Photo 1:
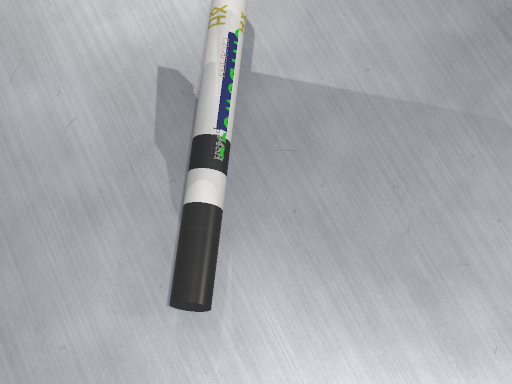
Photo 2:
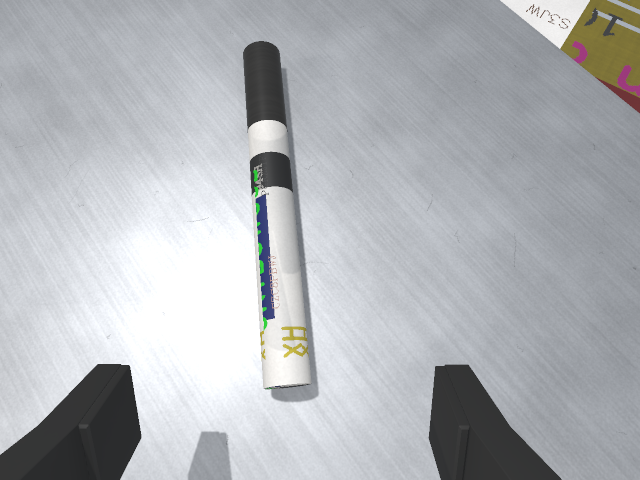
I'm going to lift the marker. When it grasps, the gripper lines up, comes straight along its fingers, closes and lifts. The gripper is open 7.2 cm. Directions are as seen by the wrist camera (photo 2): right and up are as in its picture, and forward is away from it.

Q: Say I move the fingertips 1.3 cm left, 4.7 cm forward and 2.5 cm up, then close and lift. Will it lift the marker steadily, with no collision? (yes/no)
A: yes

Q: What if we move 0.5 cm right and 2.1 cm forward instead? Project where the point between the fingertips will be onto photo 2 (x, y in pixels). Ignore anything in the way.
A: (306, 376)

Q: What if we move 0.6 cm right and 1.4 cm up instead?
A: (307, 345)
